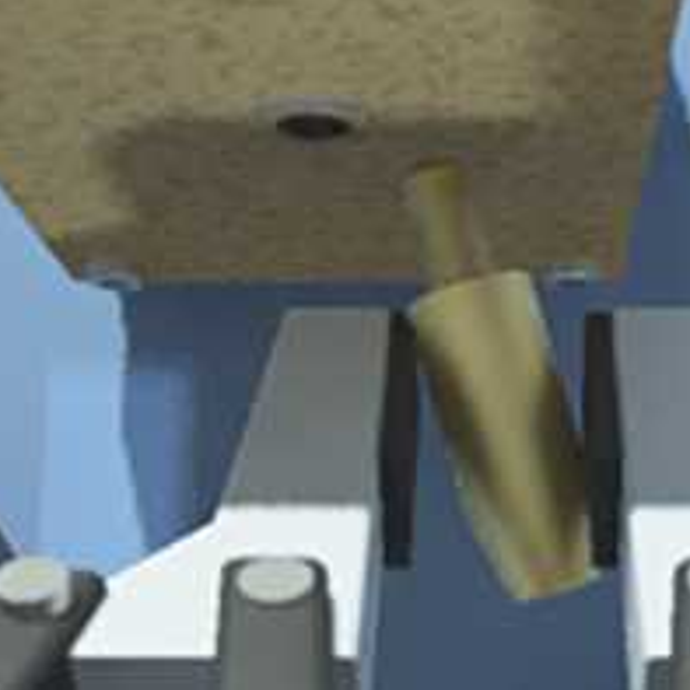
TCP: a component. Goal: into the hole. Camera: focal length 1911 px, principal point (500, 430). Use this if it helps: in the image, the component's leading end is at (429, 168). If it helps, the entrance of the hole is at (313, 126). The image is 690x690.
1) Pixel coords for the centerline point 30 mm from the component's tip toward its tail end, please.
(536, 522)
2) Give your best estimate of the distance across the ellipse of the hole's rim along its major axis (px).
78 px
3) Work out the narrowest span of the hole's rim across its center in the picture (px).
27 px
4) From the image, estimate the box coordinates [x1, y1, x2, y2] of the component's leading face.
[406, 158, 452, 177]
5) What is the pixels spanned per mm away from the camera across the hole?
4.5
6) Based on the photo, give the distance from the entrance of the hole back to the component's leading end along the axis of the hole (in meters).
0.0024 m
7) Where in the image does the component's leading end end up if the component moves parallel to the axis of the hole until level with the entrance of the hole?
(429, 140)
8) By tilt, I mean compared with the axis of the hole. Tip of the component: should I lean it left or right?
Right.
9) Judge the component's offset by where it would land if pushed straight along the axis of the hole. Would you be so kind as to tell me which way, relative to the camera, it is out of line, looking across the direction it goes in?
Away from the camera
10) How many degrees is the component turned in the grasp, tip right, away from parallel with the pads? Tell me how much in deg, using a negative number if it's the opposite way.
-17
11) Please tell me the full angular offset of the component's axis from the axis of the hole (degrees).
17°
